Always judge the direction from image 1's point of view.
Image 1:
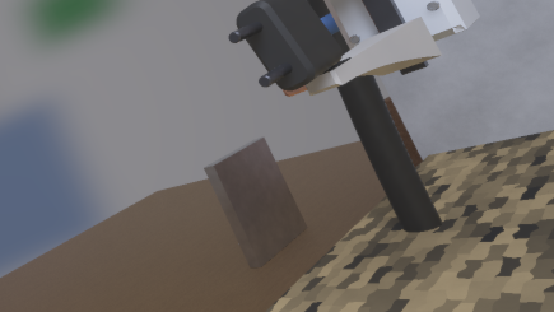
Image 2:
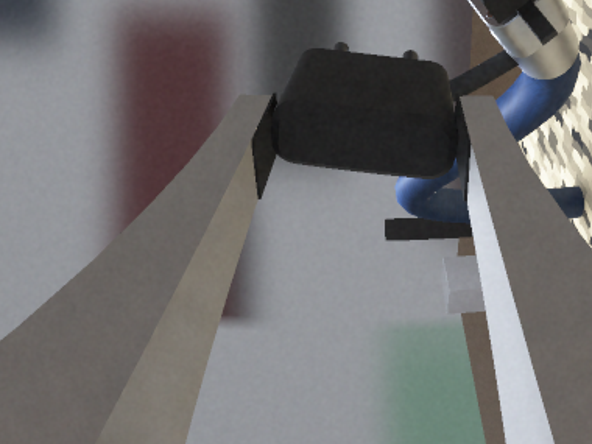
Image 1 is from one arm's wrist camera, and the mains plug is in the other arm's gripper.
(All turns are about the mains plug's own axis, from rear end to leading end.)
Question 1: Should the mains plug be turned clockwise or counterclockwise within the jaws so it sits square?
Clockwise
